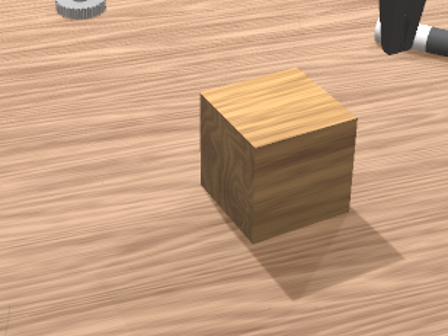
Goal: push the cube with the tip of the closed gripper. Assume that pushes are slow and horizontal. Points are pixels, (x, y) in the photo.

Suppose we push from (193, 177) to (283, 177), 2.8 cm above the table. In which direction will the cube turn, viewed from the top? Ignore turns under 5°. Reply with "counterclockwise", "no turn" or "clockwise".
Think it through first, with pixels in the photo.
In the photo, it goes mostly right.
The center of mass is at (275, 152).
The push's line passes below the center of mass.
Pushing right, below the center of mass, turns it counterclockwise.
Answer: counterclockwise
